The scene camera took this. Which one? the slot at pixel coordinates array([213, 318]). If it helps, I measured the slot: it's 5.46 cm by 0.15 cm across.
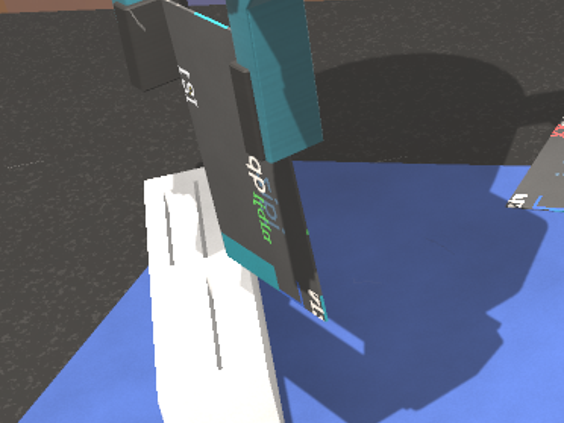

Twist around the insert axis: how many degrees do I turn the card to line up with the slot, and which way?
26°, clockwise
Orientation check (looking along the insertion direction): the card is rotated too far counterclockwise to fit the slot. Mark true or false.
True
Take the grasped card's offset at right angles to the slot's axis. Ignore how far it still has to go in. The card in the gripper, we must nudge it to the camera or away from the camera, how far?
Away from the camera, 15.9 mm.
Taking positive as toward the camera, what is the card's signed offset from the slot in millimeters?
+15.9 mm
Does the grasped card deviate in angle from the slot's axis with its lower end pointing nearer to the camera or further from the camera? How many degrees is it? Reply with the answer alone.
0°
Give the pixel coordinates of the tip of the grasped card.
[275, 287]
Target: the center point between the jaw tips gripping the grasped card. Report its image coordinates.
[222, 108]
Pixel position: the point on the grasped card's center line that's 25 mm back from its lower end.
[257, 214]
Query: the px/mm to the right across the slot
3.4
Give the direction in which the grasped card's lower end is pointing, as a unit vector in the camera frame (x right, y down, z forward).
[0.13, 0.88, 0.46]
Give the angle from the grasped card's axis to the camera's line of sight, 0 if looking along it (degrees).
58
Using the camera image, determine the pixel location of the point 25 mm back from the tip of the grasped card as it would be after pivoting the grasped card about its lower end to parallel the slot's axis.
[257, 214]
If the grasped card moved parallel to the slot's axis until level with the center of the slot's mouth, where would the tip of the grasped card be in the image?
[285, 329]
